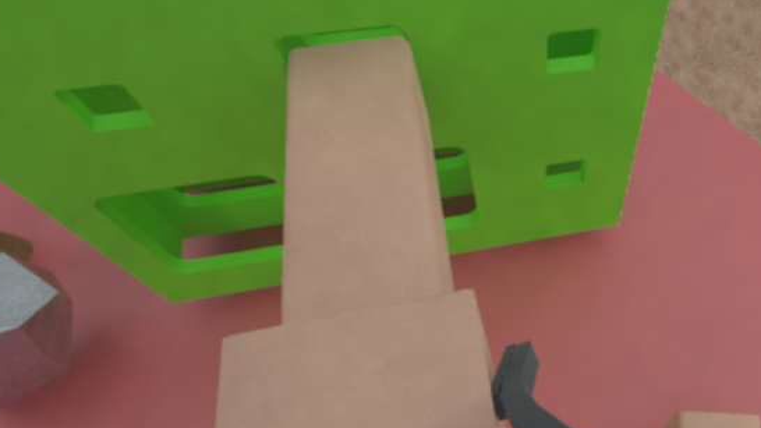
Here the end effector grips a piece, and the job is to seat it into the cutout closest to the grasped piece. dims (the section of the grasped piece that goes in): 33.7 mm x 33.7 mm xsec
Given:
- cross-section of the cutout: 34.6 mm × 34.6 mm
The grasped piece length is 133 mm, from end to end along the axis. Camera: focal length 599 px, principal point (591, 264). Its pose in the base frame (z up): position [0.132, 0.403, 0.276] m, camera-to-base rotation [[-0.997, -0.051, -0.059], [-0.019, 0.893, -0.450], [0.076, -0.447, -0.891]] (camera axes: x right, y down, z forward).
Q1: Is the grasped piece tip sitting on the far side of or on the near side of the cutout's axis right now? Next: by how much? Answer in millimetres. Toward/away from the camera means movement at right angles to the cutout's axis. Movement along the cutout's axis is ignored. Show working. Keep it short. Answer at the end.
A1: Leading end at (363, 89), cutout at (355, 78)
Gap along the axis ≈ 2.1 mm
Pushed straight in, it lands at (363, 83)
Its miss has a component of 5.5 px to the far side
Scale that way ≈ 2.39 px/mm
Offset = 5.5 / 2.39 = 2.3 mm
=> far side, 2.3 mm

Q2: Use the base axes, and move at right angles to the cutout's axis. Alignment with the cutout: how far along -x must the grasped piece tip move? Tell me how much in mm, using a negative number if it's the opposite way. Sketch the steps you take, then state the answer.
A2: Move right ≈ -2.2 mm, along [-0.95, -0.25, -0.19]
Move to the far side ≈ -2.3 mm, along [0.18, 0.05, -0.98]
x: -2.2 × -0.95 + -2.3 × 0.18 = 1.7 mm
=> -1.7

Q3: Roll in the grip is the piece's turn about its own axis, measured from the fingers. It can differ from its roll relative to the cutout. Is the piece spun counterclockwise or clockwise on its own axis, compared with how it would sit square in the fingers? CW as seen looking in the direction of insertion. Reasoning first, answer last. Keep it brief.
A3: Across its leading end, its midline runs from (306, 96) to (419, 81)
Square in the fingers, that would run from (314, 108) to (413, 69)
So it's rolled about 16° clockwise
=> clockwise

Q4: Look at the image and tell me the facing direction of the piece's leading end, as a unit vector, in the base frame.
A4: [0.26, -0.96, -0.11]

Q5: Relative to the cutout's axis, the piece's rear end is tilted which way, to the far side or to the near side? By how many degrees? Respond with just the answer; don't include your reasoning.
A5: near side, 6°

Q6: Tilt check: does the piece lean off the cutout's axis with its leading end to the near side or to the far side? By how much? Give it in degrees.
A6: far side, 6°

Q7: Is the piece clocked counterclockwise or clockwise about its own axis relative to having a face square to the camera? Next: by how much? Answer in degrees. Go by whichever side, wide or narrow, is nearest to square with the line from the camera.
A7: counterclockwise, 12°

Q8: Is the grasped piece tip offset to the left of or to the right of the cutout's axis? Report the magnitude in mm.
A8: right, 2.2 mm

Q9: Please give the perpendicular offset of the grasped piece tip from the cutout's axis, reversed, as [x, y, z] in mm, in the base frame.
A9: [1.6, 0.4, 2.7]

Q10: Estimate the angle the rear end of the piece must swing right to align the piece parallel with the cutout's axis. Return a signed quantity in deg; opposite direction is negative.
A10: 1

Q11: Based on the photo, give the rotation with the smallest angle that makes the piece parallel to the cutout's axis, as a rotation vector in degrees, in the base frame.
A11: [-6, -2, 0]

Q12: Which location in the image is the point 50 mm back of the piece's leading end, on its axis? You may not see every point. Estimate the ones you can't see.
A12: (372, 214)

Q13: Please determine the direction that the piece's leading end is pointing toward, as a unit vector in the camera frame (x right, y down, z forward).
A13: [-0.25, -0.82, 0.52]

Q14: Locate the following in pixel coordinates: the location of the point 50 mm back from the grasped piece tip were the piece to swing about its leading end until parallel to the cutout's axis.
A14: (378, 226)

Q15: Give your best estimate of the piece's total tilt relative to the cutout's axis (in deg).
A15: 7°
